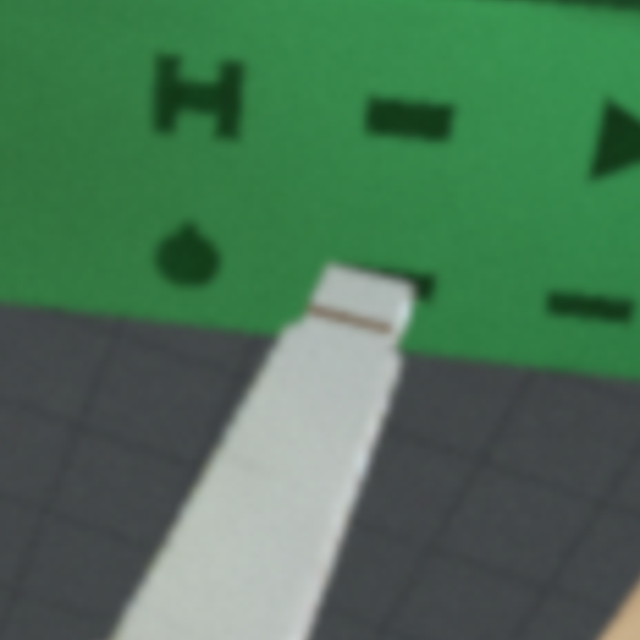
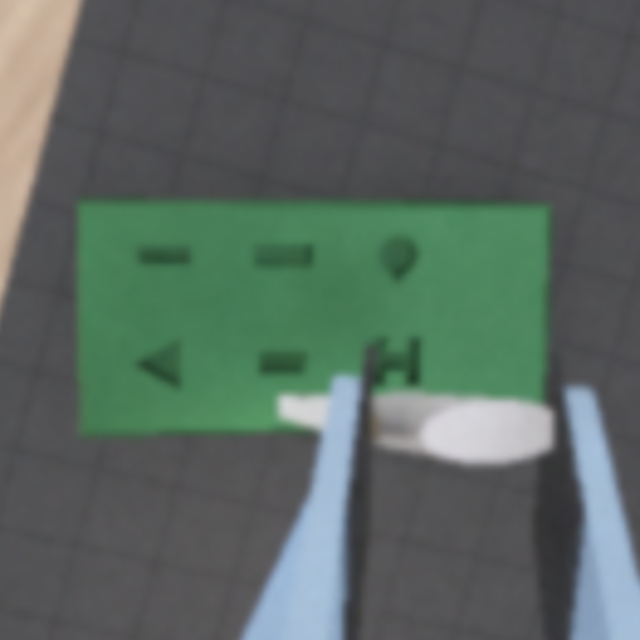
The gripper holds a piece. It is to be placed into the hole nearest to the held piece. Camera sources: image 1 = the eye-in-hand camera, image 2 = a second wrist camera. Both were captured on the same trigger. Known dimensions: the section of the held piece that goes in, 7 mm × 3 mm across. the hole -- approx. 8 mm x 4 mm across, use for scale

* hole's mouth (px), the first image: [408, 119]
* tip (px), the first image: [369, 287]
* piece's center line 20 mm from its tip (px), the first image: [292, 460]
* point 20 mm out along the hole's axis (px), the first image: [391, 238]
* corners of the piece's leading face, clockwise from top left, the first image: [329, 264], [413, 284], [409, 311], [326, 290]
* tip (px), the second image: [303, 405]
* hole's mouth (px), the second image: [282, 362]
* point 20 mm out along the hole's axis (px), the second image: [291, 385]
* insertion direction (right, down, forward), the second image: [-0.16, -0.11, 0.98]
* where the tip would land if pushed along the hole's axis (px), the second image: [289, 369]
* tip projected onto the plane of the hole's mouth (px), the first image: [398, 106]
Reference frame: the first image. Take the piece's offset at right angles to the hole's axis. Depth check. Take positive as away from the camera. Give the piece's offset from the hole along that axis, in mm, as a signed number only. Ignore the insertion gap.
-1
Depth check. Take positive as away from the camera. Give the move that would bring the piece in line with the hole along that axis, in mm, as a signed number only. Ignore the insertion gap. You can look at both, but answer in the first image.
+1
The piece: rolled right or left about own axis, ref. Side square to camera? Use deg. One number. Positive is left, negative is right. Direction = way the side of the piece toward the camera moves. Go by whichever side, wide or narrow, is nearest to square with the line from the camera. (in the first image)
12.7
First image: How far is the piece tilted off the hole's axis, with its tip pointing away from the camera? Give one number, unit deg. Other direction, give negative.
-9.8
